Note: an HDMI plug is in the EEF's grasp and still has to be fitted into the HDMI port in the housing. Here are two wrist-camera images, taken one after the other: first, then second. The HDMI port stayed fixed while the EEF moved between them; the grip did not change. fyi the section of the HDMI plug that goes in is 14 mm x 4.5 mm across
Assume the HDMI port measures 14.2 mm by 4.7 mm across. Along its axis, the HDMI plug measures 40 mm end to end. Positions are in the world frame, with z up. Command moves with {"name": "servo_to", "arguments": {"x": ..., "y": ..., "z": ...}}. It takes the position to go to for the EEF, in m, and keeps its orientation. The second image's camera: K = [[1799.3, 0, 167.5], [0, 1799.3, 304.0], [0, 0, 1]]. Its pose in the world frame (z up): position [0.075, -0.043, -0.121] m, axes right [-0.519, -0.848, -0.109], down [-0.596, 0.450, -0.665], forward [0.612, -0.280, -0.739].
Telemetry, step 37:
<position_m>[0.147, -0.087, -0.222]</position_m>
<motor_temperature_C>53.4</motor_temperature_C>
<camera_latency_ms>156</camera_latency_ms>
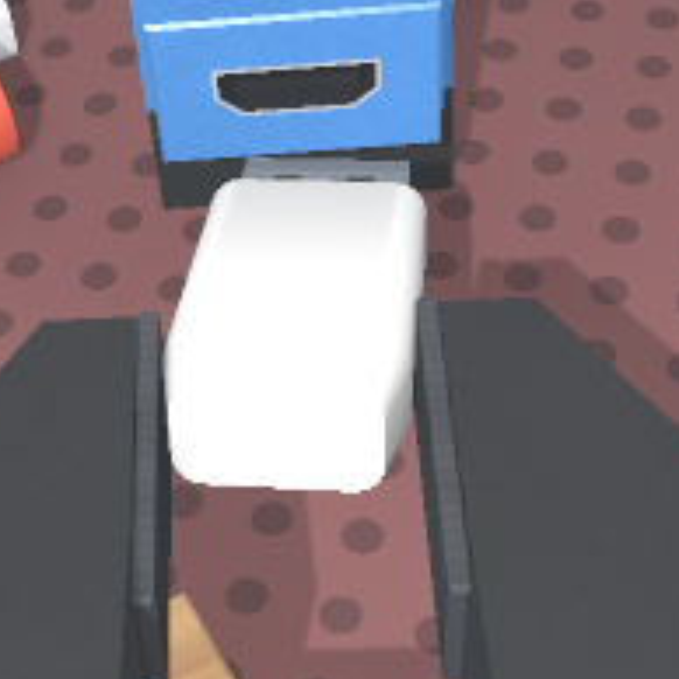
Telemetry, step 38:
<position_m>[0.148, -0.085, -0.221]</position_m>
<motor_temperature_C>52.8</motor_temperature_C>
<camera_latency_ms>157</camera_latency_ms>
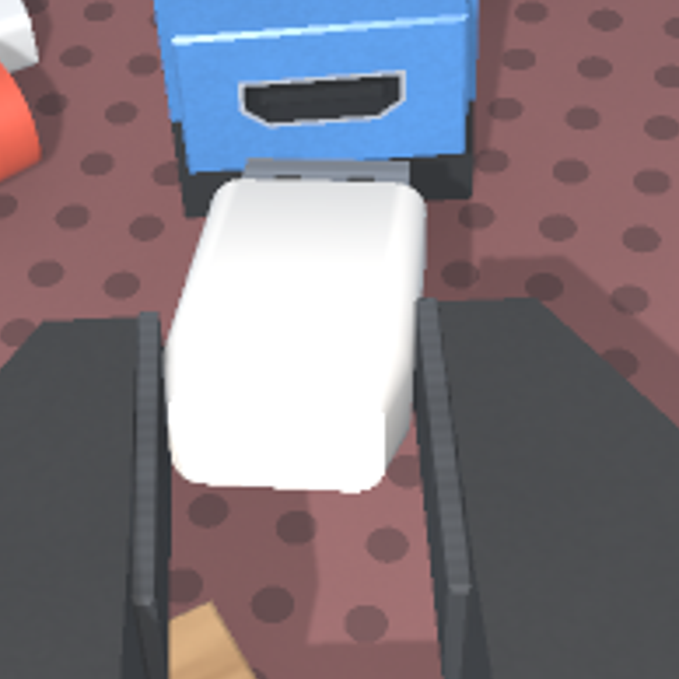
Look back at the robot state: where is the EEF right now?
[0.148, -0.085, -0.221]
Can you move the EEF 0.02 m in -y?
{"name": "servo_to", "arguments": {"x": 0.148, "y": -0.105, "z": -0.221}}
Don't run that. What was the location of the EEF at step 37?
[0.147, -0.087, -0.222]
